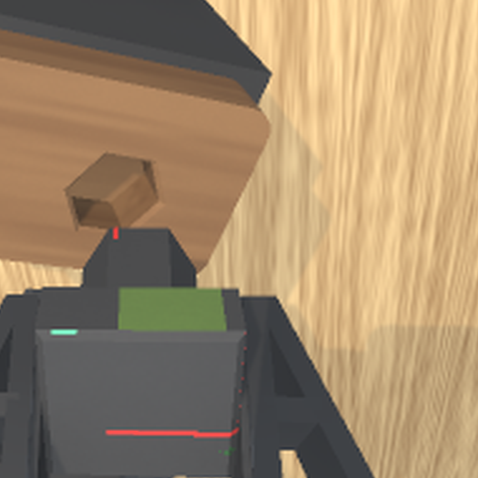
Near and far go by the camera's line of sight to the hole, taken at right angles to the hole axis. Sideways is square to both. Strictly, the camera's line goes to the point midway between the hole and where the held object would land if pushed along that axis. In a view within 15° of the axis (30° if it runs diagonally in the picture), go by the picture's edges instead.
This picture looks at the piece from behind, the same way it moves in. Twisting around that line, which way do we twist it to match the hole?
Clockwise.
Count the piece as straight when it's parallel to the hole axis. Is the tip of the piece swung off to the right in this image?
Yes.
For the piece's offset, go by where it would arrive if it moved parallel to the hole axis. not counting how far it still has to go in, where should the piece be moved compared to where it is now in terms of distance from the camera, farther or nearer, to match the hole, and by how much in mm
farther, 3.7 mm
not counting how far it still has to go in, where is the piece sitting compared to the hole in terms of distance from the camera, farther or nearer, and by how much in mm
nearer, 3.7 mm
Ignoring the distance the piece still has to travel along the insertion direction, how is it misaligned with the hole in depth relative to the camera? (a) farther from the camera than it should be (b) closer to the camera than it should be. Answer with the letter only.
b
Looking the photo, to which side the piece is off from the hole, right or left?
Left
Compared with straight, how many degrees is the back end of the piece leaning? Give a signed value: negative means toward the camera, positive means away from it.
-10°
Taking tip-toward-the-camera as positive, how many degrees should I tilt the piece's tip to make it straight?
10 degrees
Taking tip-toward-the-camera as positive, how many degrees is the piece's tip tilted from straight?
-10 degrees
